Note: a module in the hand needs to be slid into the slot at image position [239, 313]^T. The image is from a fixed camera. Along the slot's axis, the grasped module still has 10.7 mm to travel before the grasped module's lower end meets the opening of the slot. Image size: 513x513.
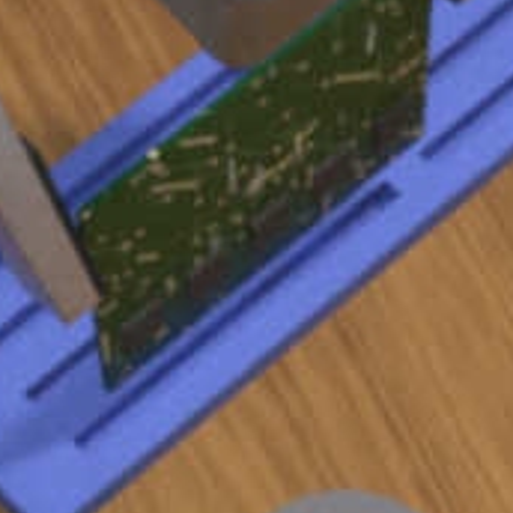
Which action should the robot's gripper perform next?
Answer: Tilt the module's rear end 2° right and 2° away from the camera, pivoting on its lower end. Move the module 4.3 mm left and 4.8 mm towards the camera. Then push it straight in.

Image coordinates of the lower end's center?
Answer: [266, 260]

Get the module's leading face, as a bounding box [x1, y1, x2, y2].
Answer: [110, 135, 417, 389]

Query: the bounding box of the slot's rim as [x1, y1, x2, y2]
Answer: [71, 179, 400, 454]

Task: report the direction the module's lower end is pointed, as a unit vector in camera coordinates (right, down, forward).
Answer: [0.00, 0.42, 0.91]

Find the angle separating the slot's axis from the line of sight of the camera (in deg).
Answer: 28°

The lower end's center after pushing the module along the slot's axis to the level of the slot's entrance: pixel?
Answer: [265, 290]

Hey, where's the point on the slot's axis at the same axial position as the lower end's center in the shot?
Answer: [240, 283]

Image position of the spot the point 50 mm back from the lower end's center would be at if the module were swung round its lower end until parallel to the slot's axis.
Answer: [274, 101]
